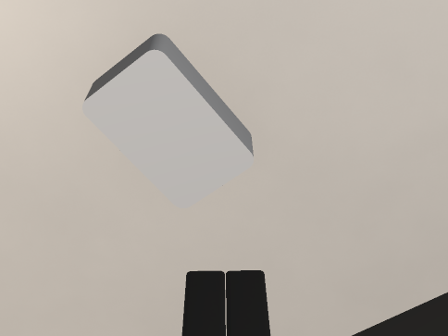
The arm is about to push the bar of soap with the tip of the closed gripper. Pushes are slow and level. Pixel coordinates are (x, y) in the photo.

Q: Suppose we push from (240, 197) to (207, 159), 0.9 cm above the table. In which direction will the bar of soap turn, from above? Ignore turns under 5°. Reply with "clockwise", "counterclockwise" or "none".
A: none
